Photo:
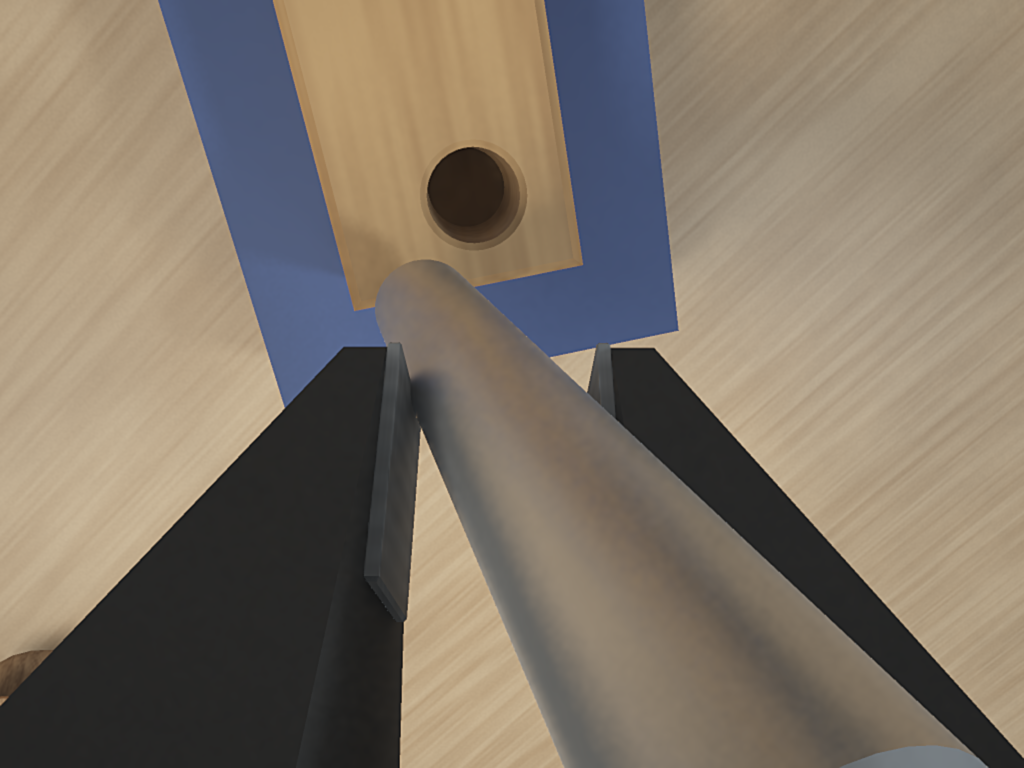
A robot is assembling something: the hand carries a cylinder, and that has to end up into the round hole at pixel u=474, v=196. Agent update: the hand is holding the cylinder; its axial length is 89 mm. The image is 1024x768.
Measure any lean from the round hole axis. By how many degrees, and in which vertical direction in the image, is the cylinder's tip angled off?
2° up
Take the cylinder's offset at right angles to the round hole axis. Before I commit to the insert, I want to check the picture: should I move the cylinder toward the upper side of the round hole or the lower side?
Move it toward the upper side in the picture.
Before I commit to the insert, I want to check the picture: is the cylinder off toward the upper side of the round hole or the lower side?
It's off toward the lower side in the picture.
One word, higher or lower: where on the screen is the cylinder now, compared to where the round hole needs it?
lower
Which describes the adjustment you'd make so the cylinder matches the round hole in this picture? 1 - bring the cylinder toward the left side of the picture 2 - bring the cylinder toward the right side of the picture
2
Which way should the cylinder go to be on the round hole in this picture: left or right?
right
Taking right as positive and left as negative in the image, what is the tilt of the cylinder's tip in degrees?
-10°
